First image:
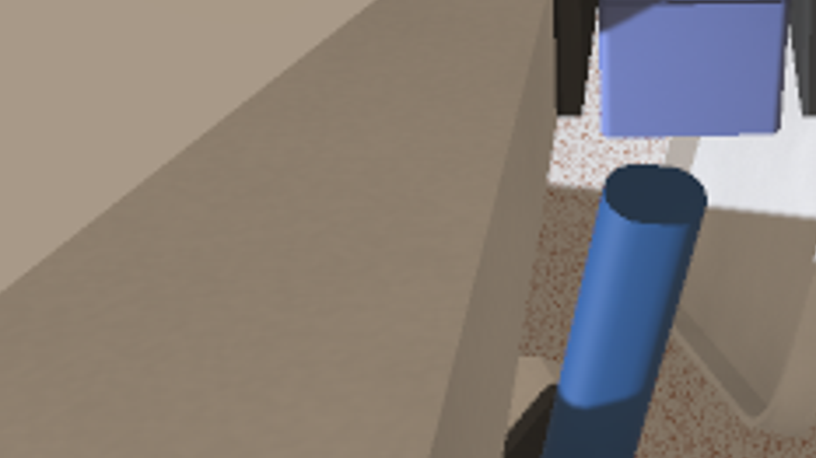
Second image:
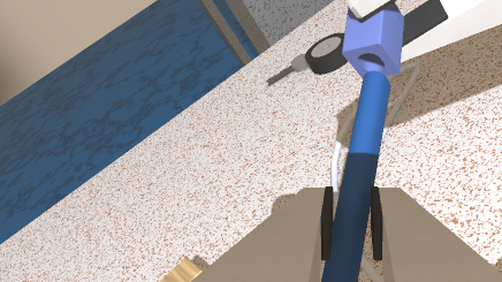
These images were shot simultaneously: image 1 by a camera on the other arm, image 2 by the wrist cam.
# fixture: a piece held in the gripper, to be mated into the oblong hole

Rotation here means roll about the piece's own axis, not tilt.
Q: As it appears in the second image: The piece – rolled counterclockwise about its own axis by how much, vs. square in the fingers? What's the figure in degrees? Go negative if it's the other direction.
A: 26
